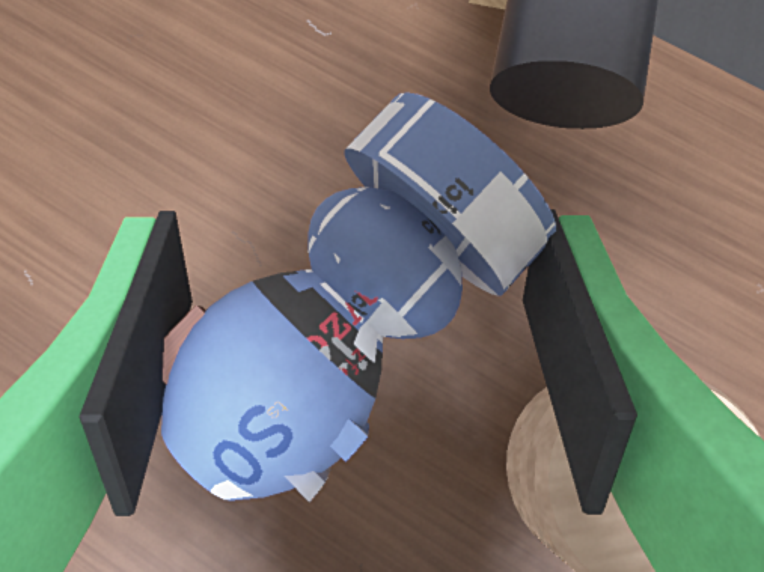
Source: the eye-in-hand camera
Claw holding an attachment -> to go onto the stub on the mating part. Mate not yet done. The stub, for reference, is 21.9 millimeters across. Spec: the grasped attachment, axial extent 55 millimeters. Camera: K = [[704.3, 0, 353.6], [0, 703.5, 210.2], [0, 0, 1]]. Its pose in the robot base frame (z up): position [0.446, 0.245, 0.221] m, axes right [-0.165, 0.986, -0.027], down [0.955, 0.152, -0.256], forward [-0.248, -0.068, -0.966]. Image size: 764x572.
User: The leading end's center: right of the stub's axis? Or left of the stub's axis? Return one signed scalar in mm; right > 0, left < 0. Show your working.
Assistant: Leading end at [472, 167], stub at [563, 97]
Gap along the axis ≈ 13.6 mm
Pushed straight on, it lands at [489, 82]
Its miss has a component of 75.9 px left
Scale that way ≈ 6.92 px/mm
Offset = 75.9 / 6.92 = 11.0 mm
Final answer: -11.0
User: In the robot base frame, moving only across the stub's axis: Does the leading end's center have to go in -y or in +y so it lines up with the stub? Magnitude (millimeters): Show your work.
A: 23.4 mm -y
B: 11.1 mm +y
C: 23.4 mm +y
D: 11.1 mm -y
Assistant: Move right ≈ 11.0 mm, along [0.06, 0.99, 0.13]
Move away from the camera ≈ 1.5 mm, along [0.01, 0.13, -0.99]
y: 11.0 × 0.99 + 1.5 × 0.13 = 11.1 mm
Final answer: B
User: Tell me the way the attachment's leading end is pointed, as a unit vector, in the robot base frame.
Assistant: [-0.83, 0.55, 0.05]
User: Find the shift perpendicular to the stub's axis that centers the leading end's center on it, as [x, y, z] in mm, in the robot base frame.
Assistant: [0.7, 11.0, -0.1]
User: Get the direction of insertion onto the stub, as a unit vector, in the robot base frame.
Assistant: [-1.00, 0.06, 0.00]
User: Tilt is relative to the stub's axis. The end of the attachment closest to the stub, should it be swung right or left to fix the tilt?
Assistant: It should be swung left.
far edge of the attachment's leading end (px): [471, 199]
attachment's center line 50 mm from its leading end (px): [227, 431]
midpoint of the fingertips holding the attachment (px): [357, 256]
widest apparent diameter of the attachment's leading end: 211 px
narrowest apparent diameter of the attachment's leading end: 58 px
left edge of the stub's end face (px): [489, 87]
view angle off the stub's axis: 64°
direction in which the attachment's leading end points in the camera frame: [0.68, -0.72, 0.12]
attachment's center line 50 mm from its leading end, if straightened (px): [398, 534]
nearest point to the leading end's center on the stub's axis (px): [549, 184]
